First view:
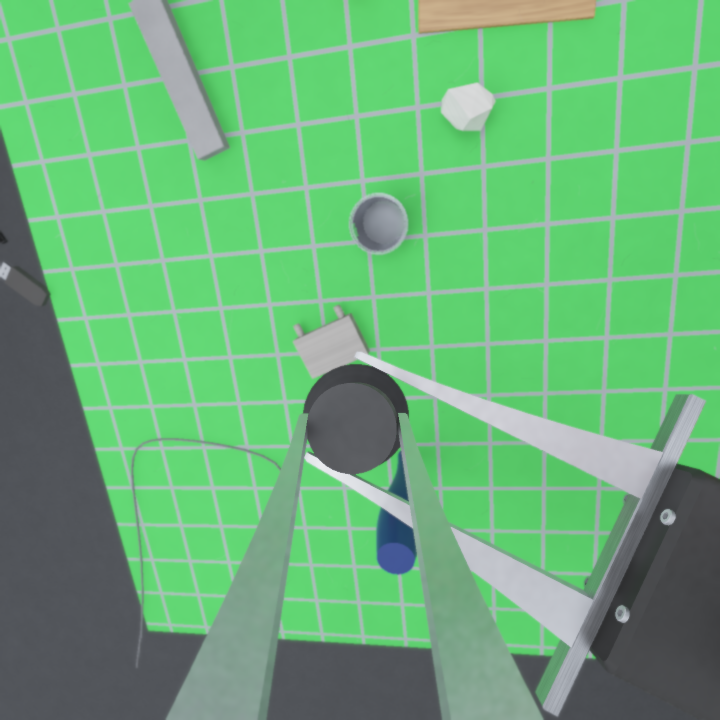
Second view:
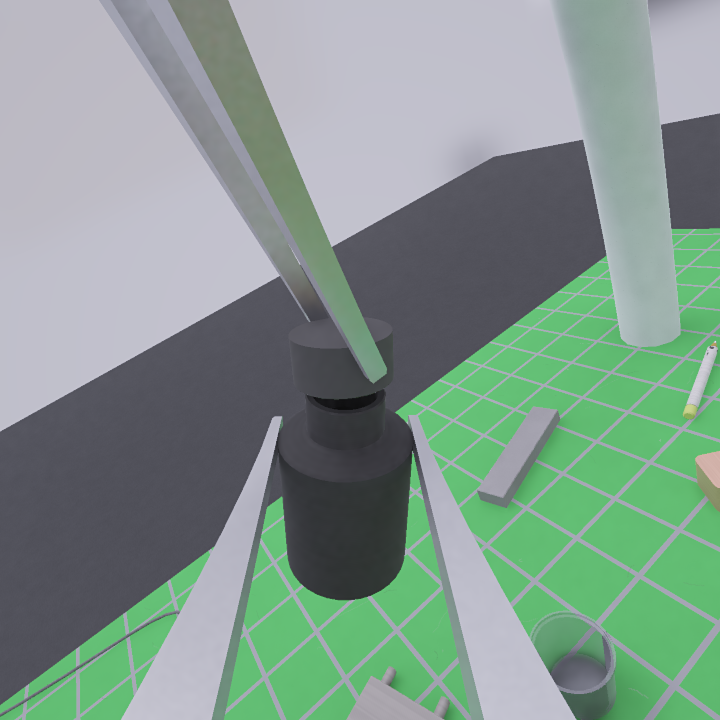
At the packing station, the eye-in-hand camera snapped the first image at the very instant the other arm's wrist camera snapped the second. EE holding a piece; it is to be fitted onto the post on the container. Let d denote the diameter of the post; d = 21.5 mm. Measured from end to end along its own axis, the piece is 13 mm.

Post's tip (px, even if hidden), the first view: (356, 421)
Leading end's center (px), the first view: (356, 424)
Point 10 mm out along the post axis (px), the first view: (356, 424)
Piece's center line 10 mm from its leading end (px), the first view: (352, 427)
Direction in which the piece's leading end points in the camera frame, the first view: [0.11, 0.03, 0.99]
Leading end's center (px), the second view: (343, 377)
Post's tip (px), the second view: (345, 391)
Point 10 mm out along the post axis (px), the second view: (345, 358)
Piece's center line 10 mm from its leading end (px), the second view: (341, 341)
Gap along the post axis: 4.4 mm
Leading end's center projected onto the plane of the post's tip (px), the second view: (343, 392)
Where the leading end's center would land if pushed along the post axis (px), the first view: (356, 422)
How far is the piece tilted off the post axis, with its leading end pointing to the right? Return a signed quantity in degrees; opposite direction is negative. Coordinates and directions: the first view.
+7.3
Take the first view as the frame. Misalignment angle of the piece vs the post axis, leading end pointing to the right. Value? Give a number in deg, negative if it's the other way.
+7.3
